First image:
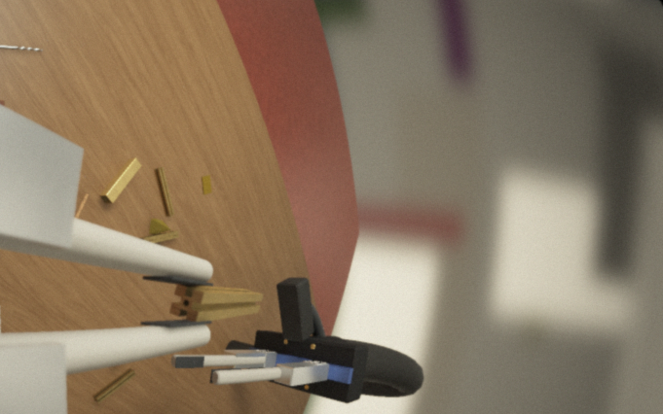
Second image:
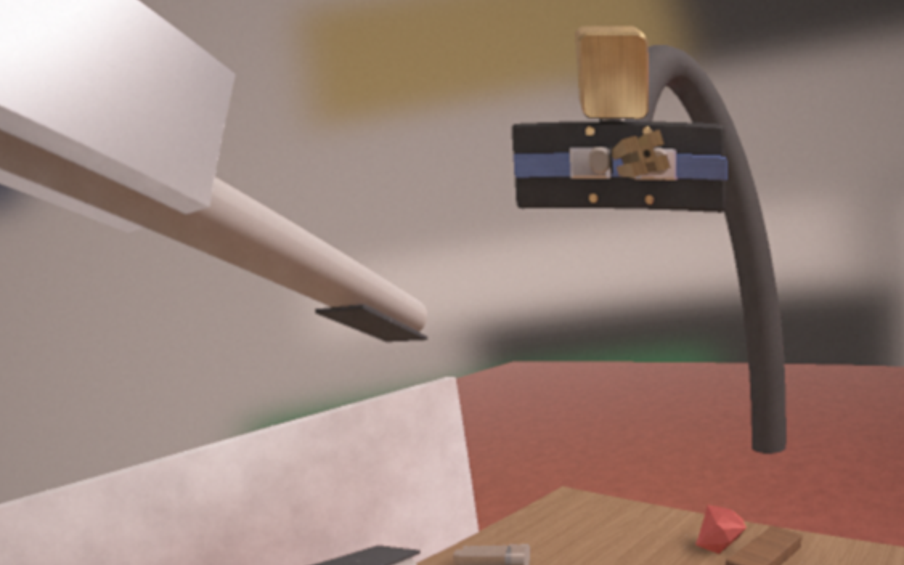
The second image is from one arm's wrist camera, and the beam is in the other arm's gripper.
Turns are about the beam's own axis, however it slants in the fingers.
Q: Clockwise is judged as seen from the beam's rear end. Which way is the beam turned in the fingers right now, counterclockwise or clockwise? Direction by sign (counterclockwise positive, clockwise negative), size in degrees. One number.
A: -16

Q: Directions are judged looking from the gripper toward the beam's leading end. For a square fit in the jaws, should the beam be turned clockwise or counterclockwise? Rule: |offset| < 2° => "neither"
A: Counterclockwise

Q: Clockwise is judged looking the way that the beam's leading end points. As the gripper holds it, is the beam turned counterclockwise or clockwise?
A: Clockwise

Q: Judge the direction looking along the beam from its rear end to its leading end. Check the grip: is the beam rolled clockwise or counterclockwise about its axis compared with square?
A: Clockwise

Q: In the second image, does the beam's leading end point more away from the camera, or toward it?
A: Toward
